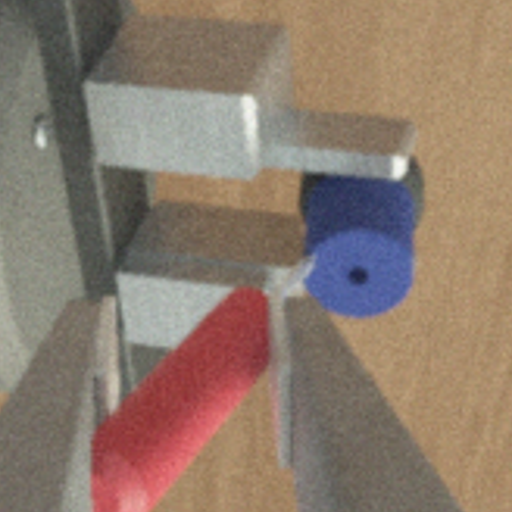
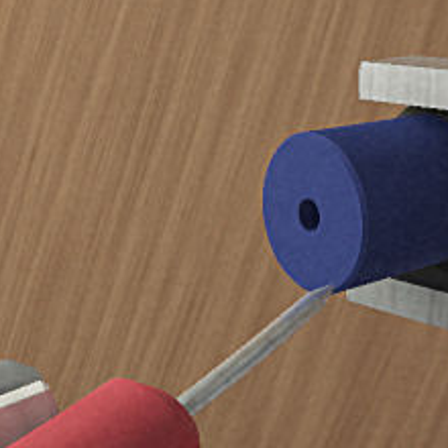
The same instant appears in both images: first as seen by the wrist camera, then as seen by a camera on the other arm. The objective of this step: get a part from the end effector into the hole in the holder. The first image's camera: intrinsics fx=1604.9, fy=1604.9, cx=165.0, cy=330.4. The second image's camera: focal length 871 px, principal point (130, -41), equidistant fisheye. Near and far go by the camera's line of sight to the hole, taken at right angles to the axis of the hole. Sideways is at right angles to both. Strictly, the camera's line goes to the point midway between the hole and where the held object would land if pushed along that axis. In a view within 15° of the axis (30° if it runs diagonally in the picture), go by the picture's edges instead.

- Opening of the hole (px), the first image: (357, 276)
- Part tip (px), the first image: (314, 255)
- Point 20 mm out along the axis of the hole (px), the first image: (352, 369)
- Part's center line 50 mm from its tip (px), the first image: (164, 422)
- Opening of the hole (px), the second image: (308, 214)
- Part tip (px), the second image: (333, 284)
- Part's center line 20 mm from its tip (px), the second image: (179, 412)
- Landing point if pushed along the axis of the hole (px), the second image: (346, 281)
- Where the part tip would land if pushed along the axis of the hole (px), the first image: (314, 248)

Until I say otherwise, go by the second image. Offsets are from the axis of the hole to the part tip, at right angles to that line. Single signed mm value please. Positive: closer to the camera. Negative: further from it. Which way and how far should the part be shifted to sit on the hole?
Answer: -3.2

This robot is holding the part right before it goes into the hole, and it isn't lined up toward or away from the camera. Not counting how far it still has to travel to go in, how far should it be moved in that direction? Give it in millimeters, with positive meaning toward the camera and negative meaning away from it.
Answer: -3.2 mm

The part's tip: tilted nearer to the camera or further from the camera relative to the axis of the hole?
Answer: Further

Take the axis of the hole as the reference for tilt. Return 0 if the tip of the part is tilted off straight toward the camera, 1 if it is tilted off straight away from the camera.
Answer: 1

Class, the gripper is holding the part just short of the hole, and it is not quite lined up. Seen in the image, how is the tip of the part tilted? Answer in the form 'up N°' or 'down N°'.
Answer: up 19°

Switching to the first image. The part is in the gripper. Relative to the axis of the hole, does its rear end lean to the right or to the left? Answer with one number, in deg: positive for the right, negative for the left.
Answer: -17

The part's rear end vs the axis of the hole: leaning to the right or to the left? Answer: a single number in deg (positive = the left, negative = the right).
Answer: +17
